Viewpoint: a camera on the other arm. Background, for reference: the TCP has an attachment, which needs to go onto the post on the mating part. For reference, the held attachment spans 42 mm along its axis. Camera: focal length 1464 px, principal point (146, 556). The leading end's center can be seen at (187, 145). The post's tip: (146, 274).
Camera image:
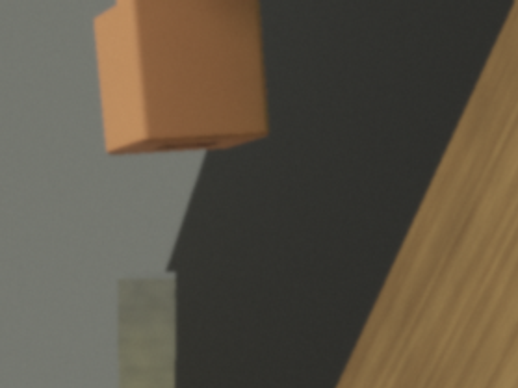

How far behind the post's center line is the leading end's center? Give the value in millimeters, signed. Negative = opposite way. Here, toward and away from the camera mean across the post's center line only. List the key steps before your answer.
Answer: Leading end at (187, 145), post at (146, 274)
Gap along the axis ≈ 12.0 mm
Pushed straight on, it lands at (185, 274)
Its miss has a component of 0.8 px away from the viewer
Scale that way ≈ 2.47 px/mm
Offset = 0.8 / 2.47 = 0.3 mm
Answer: 0.3
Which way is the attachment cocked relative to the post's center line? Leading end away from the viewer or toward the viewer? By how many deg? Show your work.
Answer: If it were straight, the attachment would be seen about 81° from end-on
It's seen about 95° from end-on
Its tail end leans 95 - 81 = 14° away from the viewer, so its leading end points toward the viewer
Answer: toward, 14 degrees
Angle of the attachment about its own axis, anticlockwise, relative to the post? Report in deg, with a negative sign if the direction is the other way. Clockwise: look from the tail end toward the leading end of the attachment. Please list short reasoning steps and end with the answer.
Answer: Across its leading end, its midline runs from (123, 149) to (249, 141)
Matched to the post, that would run from (118, 152) to (255, 138)
So it's rolled about 22° anticlockwise
Answer: 22
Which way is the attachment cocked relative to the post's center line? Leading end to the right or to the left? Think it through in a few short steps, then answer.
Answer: Leading end at (187, 145)
10 mm back along its center line: (177, 32)
If it were straight, that would be at (188, 30)
The difference has a component of 10.7 px to the left
At about 11.08 px/mm, that's 10.7 / 11.08 = 1.0 mm
Its tail end leans asin(1.0 / 10) = 6° that way, so its leading end points to the right
Answer: right
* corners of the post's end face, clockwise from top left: (118, 271), (175, 271), (175, 278), (117, 278)
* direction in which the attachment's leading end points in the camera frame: [0.09, 0.98, 0.18]
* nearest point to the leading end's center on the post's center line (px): (146, 146)
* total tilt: 15 degrees
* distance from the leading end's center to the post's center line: 3.7 mm
